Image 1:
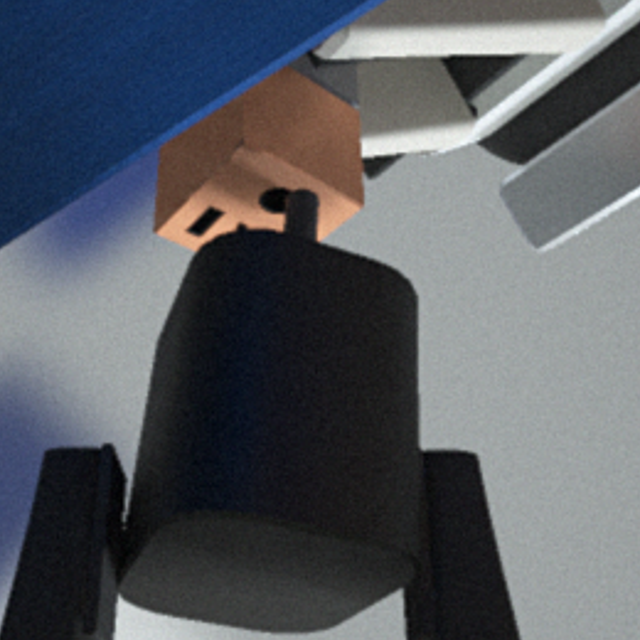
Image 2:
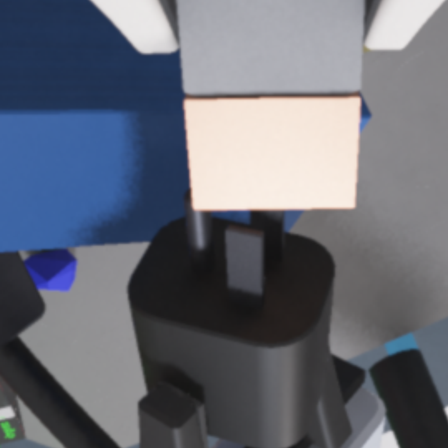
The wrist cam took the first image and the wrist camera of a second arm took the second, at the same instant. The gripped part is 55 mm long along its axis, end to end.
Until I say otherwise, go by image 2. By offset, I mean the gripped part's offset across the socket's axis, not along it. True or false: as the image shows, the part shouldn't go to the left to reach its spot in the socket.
True
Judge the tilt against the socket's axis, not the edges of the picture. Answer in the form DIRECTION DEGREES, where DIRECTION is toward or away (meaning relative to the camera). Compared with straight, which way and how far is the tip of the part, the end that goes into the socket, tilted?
toward 6
